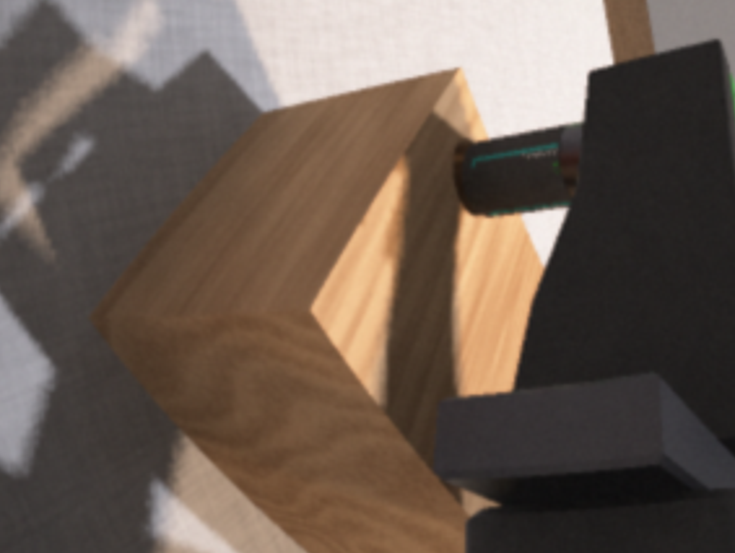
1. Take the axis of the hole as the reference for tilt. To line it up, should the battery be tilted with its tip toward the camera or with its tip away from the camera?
Tilt it 11° with its tip toward the camera.

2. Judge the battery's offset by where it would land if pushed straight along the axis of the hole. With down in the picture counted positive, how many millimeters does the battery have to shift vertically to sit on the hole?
-1 mm

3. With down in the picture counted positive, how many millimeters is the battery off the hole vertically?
1 mm

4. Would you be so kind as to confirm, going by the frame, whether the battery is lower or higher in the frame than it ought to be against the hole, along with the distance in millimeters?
Lower, 1 mm
